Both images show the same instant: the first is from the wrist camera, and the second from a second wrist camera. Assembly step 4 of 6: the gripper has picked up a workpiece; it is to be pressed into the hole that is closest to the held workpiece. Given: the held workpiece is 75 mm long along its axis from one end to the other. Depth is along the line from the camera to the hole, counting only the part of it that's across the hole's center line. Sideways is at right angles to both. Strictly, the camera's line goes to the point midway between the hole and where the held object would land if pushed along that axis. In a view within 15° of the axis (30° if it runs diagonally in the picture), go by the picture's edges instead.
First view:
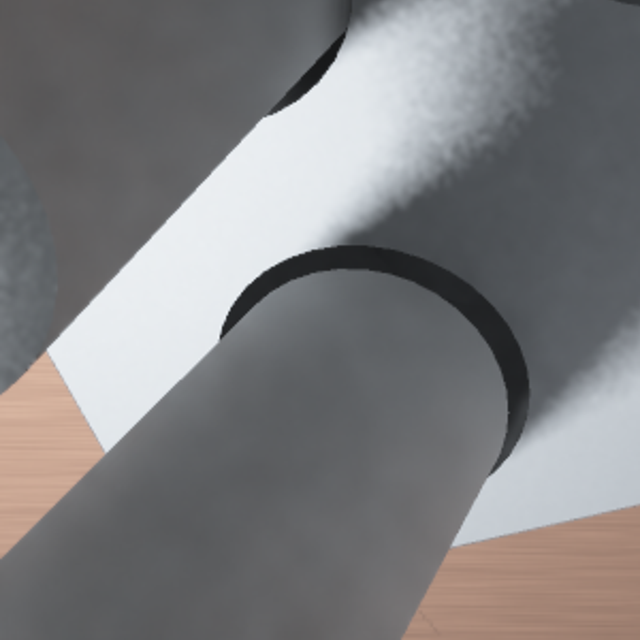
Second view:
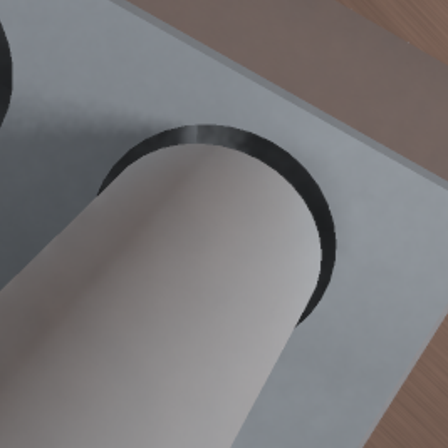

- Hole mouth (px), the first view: (374, 381)
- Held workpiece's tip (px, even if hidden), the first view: (370, 394)
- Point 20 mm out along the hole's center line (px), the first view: (287, 540)
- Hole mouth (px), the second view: (213, 240)
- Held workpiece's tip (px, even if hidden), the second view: (212, 242)
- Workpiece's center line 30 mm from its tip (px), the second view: (80, 418)
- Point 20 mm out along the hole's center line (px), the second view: (143, 327)
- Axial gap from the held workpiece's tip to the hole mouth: 1.2 mm
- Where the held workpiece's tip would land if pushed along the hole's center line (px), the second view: (216, 238)
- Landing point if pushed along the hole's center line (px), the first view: (375, 385)
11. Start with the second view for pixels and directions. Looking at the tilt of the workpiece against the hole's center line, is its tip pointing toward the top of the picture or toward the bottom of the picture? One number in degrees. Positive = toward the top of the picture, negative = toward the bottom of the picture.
5
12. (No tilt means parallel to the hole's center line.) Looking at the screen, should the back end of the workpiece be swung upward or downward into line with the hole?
upward
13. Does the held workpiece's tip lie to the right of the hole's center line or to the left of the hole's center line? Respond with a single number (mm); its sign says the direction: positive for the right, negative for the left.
0.3
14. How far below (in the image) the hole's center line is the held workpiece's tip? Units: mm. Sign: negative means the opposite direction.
-0.3
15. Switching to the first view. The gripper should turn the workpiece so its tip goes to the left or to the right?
So the tip goes to the left.
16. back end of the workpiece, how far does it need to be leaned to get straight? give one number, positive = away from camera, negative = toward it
+4°
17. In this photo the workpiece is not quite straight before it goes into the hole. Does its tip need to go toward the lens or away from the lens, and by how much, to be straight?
Toward the lens, 4°
